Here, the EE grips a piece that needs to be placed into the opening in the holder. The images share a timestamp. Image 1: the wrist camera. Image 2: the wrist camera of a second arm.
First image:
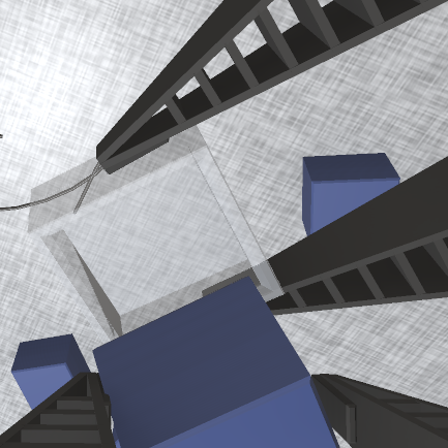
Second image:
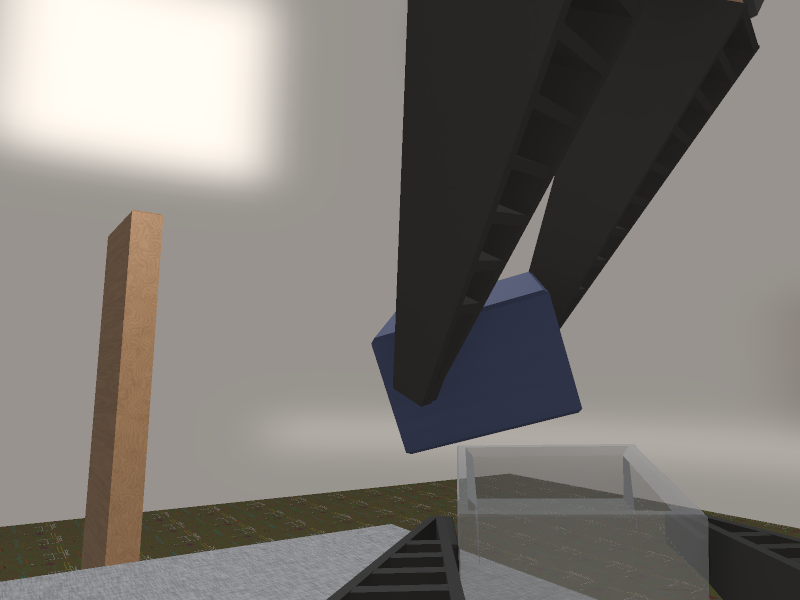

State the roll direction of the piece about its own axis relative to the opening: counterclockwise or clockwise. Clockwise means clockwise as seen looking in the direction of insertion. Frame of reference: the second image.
Clockwise
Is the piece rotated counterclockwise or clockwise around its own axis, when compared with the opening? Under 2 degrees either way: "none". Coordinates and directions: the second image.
Clockwise
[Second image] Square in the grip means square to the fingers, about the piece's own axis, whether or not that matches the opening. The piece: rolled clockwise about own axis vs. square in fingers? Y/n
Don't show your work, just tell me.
No
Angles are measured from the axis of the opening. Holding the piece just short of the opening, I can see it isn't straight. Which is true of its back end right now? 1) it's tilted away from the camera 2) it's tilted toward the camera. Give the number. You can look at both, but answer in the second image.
2
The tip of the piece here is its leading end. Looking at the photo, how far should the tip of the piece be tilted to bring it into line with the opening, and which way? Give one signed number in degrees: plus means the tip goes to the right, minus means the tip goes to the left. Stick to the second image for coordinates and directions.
-14°
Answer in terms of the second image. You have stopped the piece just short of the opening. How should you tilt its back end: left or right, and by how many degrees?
Right, 14°
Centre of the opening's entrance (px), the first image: [158, 264]
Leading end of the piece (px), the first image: [194, 354]
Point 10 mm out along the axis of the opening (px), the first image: [165, 289]
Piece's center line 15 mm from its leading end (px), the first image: [220, 410]
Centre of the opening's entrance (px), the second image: [559, 473]
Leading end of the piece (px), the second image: [491, 406]
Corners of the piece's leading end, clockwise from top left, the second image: [425, 401], [555, 367], [578, 412], [411, 454]
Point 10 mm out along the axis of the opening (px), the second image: [558, 432]
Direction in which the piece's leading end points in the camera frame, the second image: [0.30, 0.95, 0.10]
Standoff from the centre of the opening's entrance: 16.4 mm
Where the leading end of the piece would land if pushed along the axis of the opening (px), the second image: [493, 472]
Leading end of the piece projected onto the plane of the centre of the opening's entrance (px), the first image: [181, 309]
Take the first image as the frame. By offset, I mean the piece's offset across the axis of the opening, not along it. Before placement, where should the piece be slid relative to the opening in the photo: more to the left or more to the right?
It should be slid more to the left.
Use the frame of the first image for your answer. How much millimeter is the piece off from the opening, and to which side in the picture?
2.6 mm to the right
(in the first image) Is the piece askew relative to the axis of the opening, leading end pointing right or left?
Left
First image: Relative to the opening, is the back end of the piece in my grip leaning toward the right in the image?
Yes
